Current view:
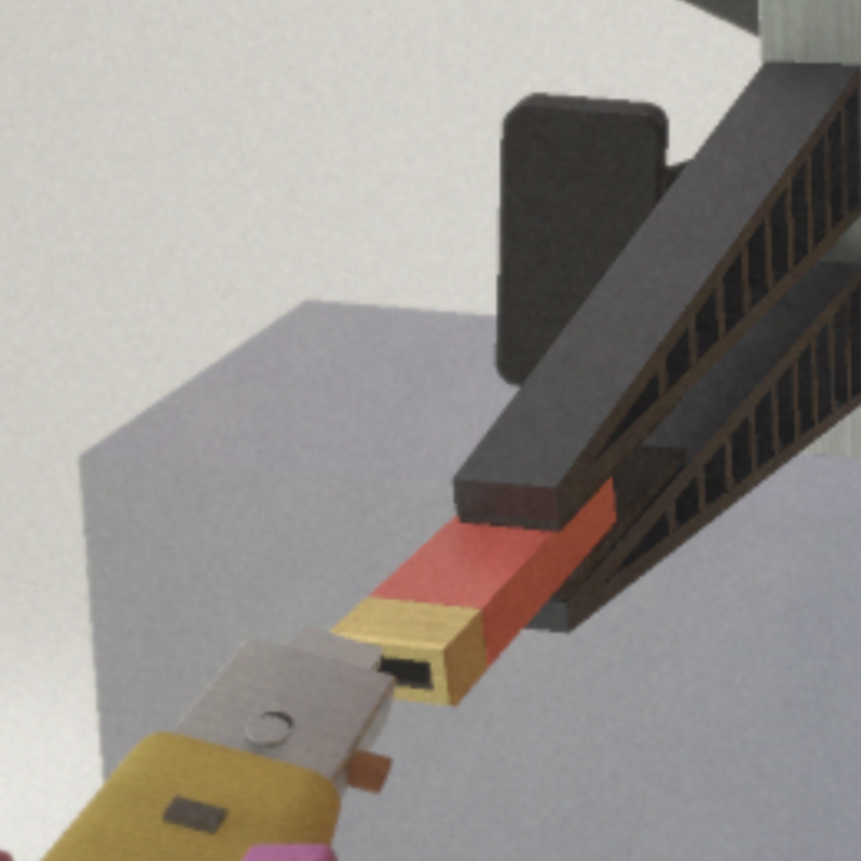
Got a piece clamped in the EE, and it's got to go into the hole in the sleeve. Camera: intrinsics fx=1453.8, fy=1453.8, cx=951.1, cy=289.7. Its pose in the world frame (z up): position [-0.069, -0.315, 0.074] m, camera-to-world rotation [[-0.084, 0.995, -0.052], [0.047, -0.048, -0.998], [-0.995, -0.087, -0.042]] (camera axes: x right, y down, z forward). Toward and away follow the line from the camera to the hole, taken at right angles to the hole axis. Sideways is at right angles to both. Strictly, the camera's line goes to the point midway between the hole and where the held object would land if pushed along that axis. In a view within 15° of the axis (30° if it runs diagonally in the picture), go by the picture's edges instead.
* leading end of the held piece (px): [342, 644]
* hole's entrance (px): [390, 671]
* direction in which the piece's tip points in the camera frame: [0.00, -0.33, 0.94]
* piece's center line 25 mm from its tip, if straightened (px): [145, 831]
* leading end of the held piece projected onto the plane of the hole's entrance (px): [376, 612]
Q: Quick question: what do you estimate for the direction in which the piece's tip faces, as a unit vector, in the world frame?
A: [-0.38, -0.92, -0.01]
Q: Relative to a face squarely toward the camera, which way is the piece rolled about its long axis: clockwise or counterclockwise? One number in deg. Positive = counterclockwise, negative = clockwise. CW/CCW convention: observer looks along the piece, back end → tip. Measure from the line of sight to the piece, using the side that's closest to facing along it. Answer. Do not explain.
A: 17.5
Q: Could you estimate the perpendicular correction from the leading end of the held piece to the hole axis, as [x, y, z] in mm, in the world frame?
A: [5.8, -2.2, -1.1]
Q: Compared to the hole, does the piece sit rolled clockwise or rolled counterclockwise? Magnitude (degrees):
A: clockwise, 18.8°
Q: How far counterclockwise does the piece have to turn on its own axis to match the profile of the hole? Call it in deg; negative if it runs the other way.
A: 18.8
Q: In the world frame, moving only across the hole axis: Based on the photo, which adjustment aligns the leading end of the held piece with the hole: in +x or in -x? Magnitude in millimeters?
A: +x, 6 mm
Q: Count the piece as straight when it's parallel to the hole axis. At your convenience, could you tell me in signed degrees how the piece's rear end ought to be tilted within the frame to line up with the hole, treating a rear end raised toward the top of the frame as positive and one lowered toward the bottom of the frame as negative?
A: +8.2°
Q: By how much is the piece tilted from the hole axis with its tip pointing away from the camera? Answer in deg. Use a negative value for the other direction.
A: 7.2
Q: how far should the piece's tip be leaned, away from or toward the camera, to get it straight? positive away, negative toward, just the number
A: -7.2°
